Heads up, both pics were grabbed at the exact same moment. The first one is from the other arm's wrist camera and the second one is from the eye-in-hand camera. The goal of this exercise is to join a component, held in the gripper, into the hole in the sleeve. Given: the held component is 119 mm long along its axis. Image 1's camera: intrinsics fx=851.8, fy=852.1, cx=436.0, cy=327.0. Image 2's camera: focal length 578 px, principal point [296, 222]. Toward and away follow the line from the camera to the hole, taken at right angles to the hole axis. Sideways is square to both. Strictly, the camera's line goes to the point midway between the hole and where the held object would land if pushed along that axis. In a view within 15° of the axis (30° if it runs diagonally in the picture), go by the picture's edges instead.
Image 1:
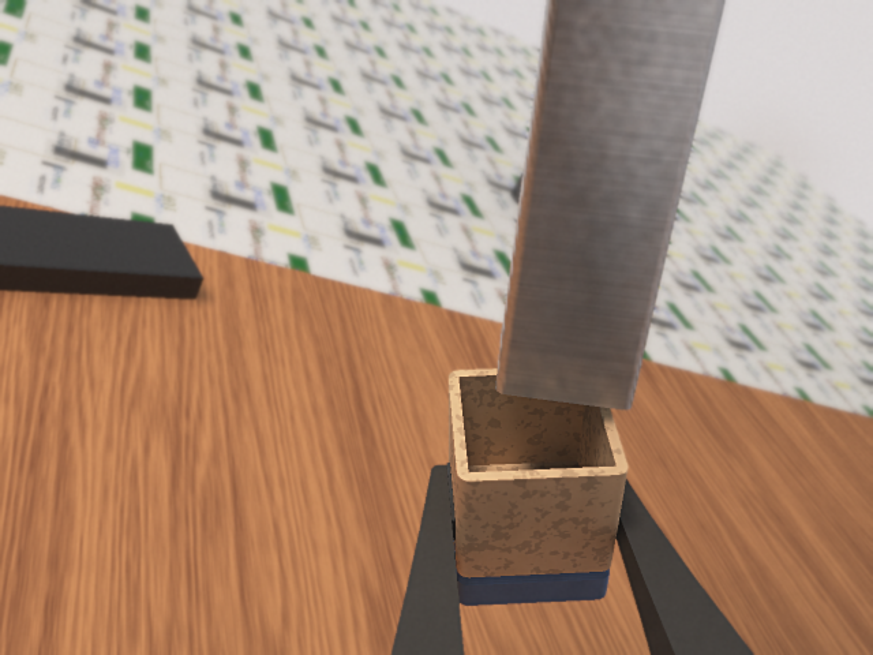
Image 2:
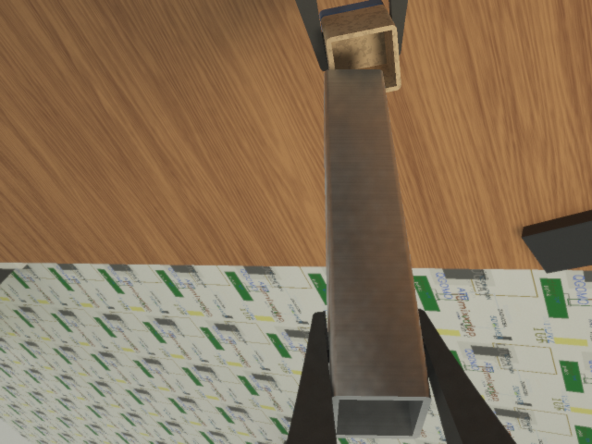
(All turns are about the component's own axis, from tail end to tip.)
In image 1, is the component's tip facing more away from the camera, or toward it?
Away

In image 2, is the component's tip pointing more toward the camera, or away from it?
Away
